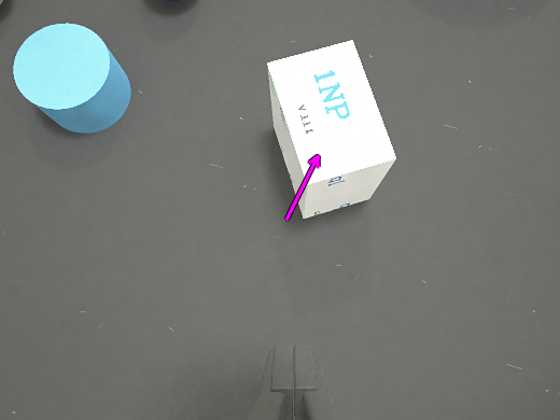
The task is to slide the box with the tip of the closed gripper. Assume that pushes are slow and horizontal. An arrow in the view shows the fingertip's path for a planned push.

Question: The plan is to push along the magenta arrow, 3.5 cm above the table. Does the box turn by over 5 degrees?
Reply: Yes.
